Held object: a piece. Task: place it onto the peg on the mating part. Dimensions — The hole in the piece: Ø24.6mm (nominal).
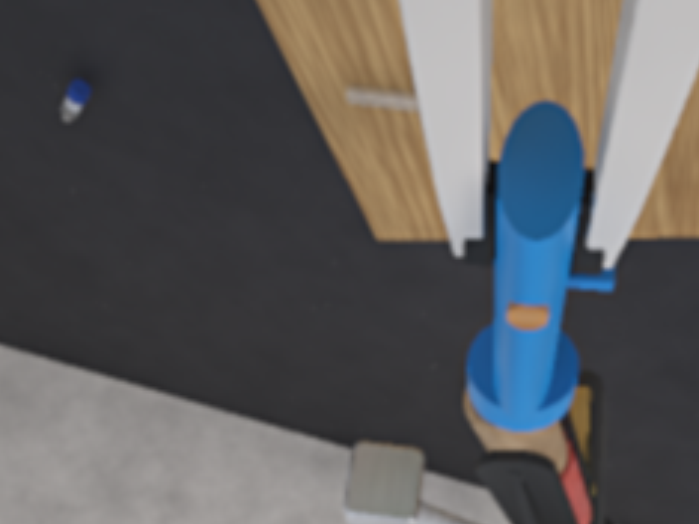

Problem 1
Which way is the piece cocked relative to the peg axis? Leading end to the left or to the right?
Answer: left
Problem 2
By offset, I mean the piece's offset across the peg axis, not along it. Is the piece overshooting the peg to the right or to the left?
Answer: right
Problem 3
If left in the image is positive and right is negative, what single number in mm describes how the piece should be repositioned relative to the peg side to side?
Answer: +5.0 mm
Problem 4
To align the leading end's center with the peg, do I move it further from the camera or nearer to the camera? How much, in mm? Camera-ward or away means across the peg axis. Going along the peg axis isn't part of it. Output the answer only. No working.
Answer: further, 2.0 mm
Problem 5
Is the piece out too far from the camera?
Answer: No
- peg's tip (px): [504, 394]
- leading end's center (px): [521, 385]
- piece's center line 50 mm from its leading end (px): [533, 254]
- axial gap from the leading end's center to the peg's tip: 4.5 mm
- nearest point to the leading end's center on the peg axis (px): [500, 386]
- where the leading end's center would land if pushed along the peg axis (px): [524, 392]
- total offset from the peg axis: 5.4 mm
